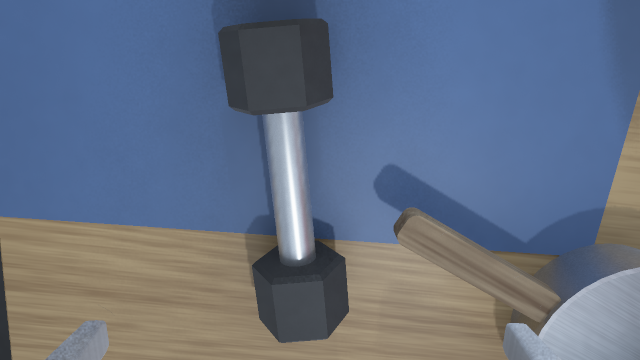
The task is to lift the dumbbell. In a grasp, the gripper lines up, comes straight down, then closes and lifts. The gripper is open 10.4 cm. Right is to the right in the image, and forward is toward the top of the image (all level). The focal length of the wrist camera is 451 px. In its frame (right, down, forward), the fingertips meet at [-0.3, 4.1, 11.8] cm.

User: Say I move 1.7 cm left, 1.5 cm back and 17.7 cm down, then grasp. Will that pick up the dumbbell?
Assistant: Yes

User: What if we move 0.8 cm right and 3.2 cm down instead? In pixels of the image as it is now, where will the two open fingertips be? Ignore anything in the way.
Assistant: [175, 272] and [489, 274]

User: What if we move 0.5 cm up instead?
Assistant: [99, 345] and [511, 347]
